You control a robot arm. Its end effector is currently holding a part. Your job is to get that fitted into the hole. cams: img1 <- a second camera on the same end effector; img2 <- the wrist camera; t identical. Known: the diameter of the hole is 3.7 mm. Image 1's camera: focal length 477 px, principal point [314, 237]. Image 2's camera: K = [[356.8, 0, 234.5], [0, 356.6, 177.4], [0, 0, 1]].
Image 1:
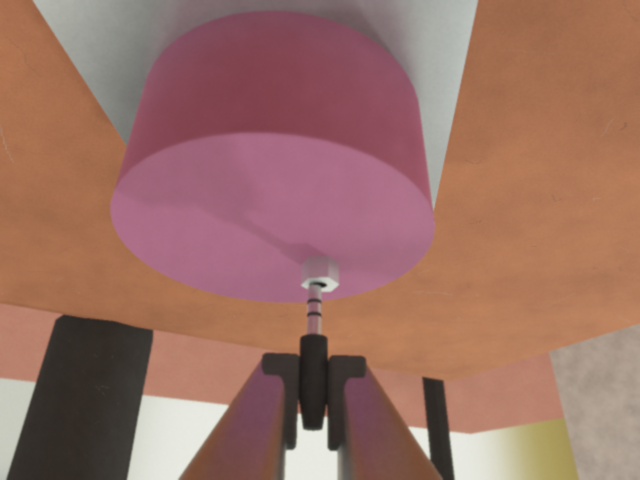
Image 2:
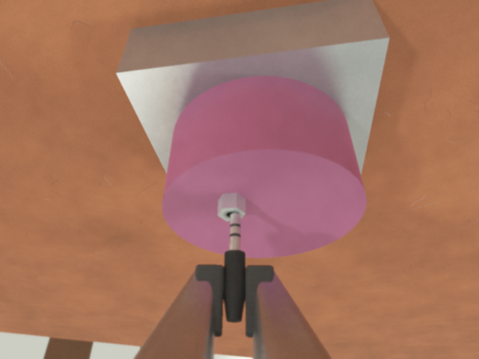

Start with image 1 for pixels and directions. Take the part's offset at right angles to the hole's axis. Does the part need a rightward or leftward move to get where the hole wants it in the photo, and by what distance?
Rightward, 1.4 mm
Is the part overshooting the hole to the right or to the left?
left
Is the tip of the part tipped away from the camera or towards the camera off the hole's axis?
Away
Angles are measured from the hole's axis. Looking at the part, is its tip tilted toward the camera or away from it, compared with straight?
away
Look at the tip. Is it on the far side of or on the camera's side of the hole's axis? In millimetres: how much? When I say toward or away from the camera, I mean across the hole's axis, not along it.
0.5 mm to the far side
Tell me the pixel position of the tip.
[314, 286]
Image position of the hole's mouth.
[320, 284]
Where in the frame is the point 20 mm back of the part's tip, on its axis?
[313, 363]
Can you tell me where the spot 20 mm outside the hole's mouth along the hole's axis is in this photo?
[319, 364]
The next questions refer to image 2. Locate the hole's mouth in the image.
[231, 214]
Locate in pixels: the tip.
[235, 214]
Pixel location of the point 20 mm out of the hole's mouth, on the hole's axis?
[230, 270]
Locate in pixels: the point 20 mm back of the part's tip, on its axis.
[234, 272]
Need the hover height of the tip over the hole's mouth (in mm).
0.2
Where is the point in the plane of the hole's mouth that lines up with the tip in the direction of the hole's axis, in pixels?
[235, 213]
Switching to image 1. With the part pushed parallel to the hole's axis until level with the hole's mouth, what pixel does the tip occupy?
[314, 285]
